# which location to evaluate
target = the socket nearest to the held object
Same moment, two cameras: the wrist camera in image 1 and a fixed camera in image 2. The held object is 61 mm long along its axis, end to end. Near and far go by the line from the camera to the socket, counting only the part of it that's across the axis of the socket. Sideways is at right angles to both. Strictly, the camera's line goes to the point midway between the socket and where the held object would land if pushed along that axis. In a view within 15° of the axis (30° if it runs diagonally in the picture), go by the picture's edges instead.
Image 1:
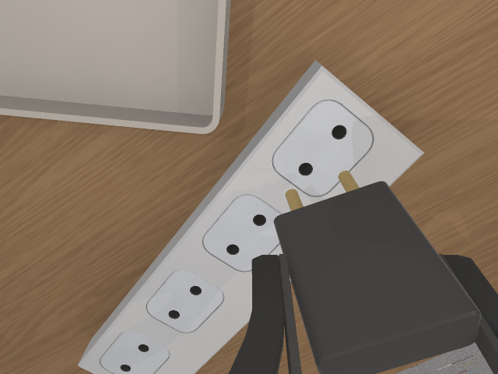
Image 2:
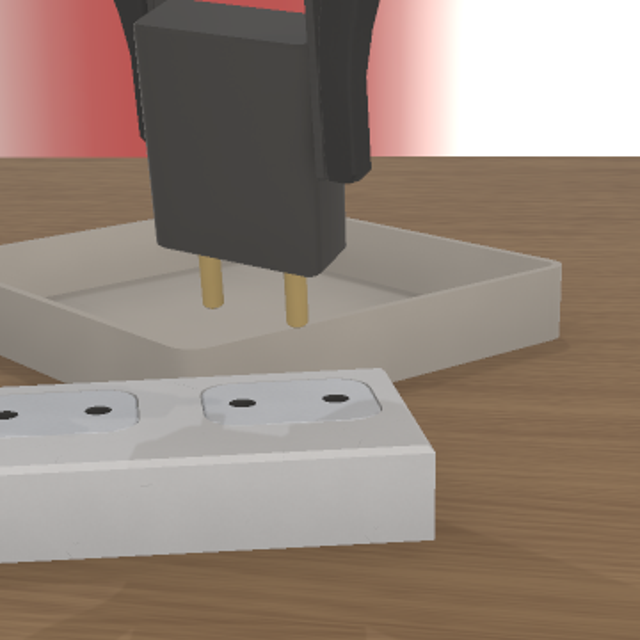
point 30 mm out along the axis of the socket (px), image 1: (336, 184)
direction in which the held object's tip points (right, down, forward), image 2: [0.09, 0.82, 0.57]
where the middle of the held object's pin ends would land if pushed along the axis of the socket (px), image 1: (310, 164)
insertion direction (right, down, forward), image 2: [0.04, 0.95, 0.32]
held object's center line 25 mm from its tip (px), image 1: (342, 236)
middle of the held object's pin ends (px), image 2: (255, 313)
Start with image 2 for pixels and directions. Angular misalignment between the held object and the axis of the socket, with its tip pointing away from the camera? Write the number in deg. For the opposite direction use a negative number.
16
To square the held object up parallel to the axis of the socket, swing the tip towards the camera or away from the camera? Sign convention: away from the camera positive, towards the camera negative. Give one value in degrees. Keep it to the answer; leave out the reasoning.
-16
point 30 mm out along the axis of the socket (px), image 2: (287, 255)
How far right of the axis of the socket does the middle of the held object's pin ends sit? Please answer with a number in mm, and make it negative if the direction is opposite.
-6.5
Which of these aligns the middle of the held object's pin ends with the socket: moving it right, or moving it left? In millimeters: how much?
6.5 mm right
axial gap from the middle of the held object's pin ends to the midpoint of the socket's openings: 18.6 mm
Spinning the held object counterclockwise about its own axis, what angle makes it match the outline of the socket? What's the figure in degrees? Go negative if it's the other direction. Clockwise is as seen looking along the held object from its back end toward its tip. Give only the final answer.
34
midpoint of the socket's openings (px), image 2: (289, 400)
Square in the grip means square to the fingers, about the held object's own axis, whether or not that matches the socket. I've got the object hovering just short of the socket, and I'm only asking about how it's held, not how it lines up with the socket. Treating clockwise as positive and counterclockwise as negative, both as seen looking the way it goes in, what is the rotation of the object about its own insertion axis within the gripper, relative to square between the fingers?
-17°
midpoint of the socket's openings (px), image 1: (322, 151)
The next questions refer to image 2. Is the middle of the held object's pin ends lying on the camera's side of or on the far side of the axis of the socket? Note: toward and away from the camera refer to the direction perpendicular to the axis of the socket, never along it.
camera's side
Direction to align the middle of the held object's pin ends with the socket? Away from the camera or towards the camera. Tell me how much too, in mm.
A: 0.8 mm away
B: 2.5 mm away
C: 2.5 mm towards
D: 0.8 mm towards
A
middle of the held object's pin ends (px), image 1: (317, 184)
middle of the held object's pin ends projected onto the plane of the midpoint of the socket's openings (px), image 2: (256, 402)
